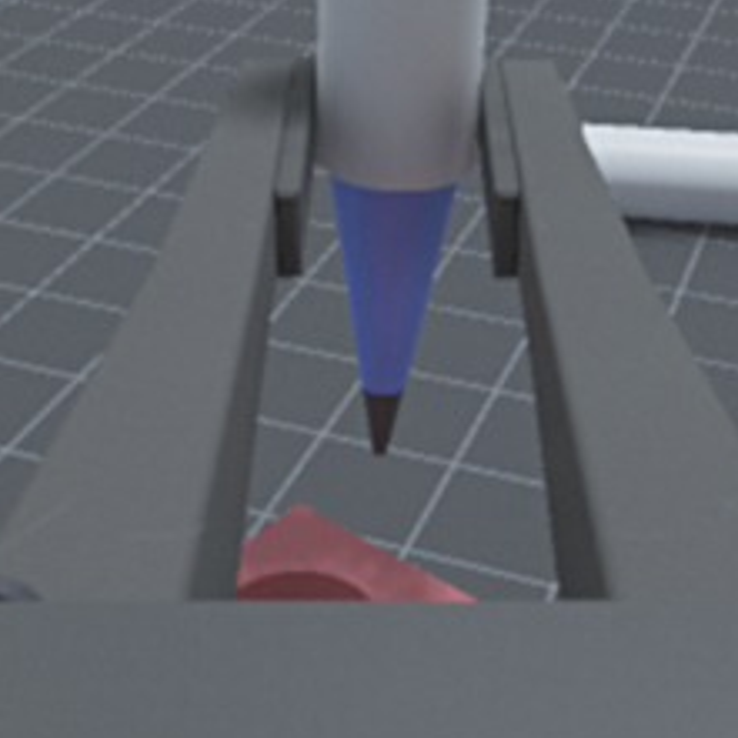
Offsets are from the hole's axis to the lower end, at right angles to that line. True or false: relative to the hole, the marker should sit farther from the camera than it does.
False
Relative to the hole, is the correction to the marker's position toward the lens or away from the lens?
Toward the lens
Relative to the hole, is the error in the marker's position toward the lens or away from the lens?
Away from the lens
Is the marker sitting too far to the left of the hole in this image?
No
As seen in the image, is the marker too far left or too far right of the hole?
Too far right
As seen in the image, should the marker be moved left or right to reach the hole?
Left
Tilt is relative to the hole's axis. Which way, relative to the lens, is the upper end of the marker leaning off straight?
Away from the lens
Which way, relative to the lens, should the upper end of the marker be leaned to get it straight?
Toward the lens
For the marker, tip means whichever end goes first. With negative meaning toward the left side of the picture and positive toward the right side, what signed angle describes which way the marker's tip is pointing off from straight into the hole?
-2°
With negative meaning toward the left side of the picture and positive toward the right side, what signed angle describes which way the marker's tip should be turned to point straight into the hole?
+2°
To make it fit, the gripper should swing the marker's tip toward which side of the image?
Right
